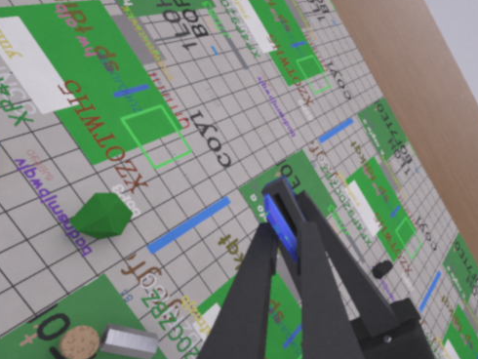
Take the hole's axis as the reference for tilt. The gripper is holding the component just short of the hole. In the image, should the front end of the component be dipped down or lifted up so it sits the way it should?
down
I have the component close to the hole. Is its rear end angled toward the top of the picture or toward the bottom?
Bottom
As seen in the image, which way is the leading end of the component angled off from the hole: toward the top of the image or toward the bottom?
top
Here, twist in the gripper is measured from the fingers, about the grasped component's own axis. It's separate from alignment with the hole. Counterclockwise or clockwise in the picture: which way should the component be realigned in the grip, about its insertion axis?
clockwise
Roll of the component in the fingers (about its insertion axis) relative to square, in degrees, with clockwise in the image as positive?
-29°
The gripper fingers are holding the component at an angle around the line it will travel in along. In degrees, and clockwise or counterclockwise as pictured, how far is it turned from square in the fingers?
29 degrees, counterclockwise
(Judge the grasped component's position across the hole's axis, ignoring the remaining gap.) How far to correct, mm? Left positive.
-2 mm
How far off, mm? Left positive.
2 mm
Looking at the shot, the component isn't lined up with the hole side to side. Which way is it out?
Left
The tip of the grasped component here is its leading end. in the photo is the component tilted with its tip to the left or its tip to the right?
left
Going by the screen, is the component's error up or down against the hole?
The error is up on the screen.
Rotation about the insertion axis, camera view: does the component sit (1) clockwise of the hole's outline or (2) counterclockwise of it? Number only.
2
